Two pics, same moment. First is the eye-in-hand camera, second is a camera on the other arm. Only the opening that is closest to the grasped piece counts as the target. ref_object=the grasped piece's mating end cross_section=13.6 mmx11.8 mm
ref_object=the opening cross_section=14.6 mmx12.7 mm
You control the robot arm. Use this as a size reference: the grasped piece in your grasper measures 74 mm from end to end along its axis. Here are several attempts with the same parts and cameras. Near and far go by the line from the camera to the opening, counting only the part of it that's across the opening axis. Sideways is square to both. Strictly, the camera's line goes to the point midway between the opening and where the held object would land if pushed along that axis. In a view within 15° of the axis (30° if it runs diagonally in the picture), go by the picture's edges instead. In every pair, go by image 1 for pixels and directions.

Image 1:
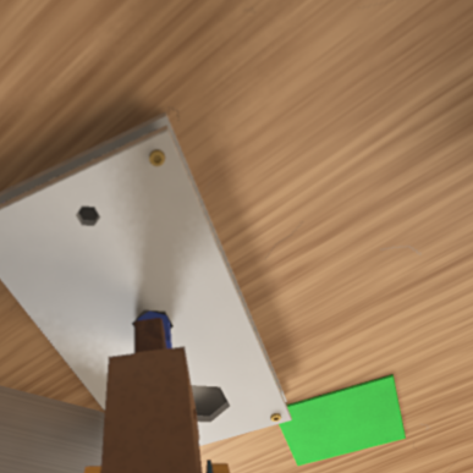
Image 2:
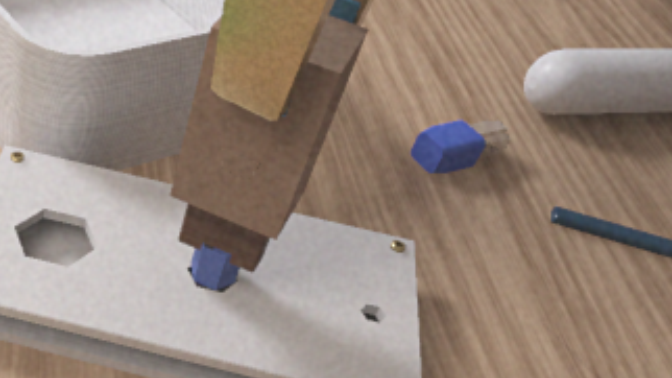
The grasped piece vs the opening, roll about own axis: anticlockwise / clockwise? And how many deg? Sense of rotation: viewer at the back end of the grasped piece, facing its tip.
15 deg clockwise
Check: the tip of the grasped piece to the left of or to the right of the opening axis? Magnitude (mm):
0.1 mm right
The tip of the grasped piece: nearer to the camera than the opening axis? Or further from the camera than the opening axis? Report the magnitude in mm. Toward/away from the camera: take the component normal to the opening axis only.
0.1 mm further
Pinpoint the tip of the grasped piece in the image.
(152, 325)
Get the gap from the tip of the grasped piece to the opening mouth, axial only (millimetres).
0.2

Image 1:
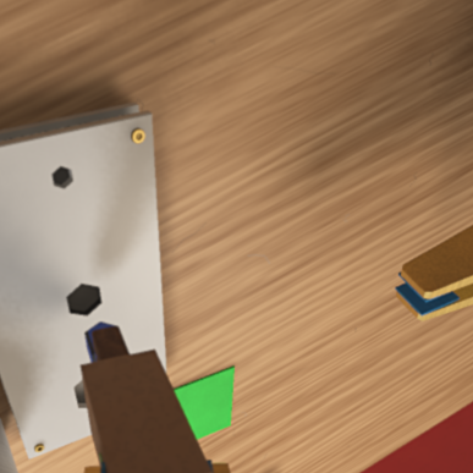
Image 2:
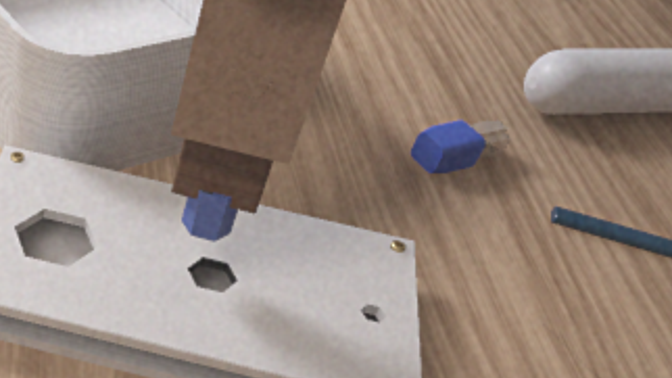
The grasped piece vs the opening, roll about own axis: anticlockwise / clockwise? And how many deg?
2 deg clockwise
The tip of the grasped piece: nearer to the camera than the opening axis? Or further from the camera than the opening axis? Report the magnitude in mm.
5.3 mm further
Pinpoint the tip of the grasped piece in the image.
(101, 336)
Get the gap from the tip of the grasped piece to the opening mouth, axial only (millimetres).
15.5

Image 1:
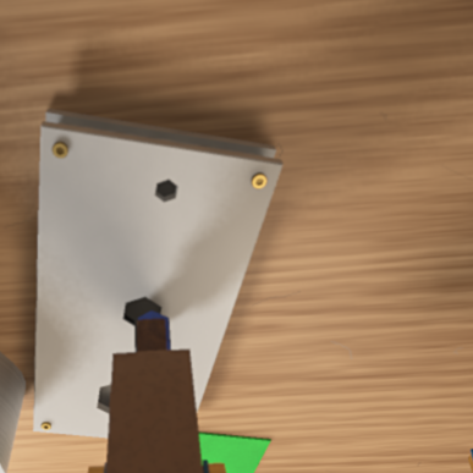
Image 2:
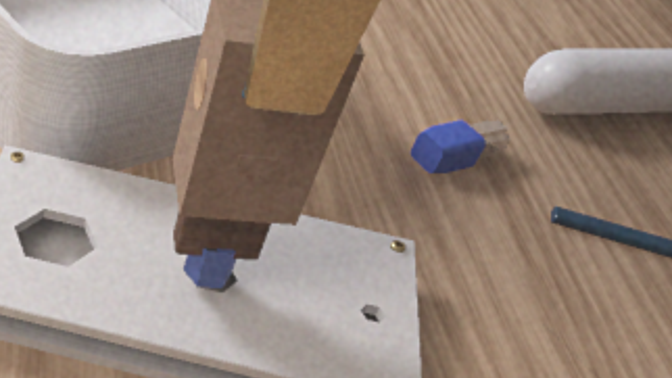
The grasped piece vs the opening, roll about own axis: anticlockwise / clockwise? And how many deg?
13 deg anticlockwise
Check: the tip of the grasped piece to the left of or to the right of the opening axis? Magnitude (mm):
3.6 mm right
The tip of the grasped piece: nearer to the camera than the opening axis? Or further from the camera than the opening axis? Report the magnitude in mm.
2.6 mm further
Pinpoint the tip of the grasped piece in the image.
(152, 325)
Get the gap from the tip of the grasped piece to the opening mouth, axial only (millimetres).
3.6

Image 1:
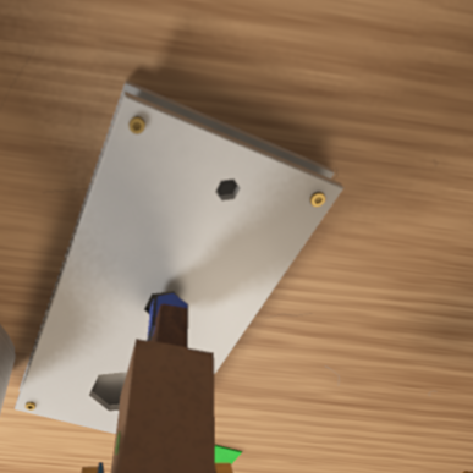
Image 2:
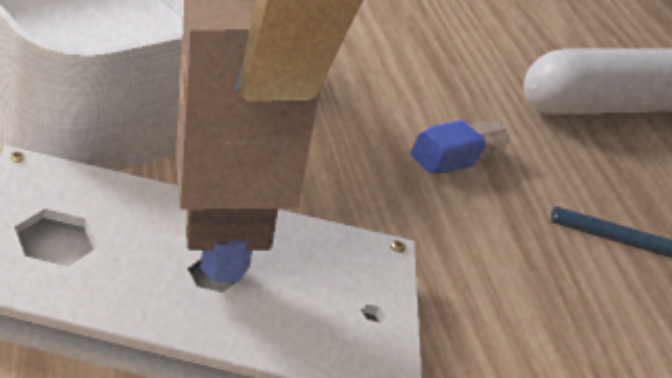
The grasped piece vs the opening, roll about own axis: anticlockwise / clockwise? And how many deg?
11 deg anticlockwise
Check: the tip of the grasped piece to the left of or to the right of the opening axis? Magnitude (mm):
1.4 mm right
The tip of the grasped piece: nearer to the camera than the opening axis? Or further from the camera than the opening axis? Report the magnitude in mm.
2.5 mm nearer
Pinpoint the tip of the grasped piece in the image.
(169, 306)
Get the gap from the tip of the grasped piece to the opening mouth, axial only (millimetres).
3.3

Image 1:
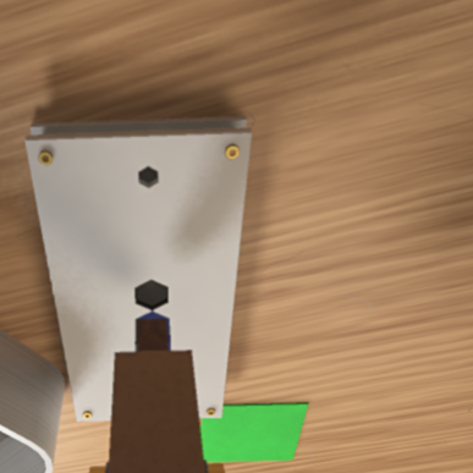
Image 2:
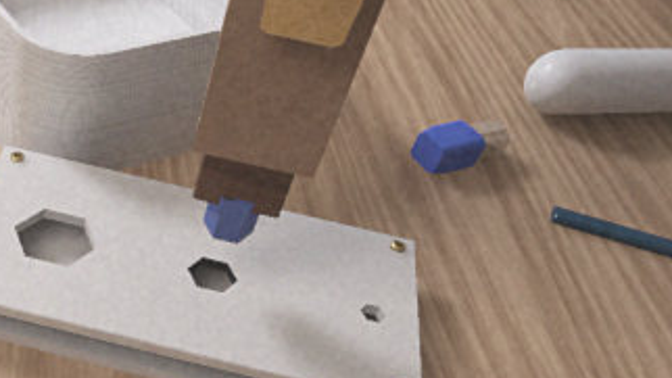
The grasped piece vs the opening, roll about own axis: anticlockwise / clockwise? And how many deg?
0 deg
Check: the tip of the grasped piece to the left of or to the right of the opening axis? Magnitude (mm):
0.0 mm
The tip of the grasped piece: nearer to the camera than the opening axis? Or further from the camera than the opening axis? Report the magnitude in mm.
0.0 mm
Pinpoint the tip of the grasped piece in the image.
(152, 325)
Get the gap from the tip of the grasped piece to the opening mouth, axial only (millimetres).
17.3
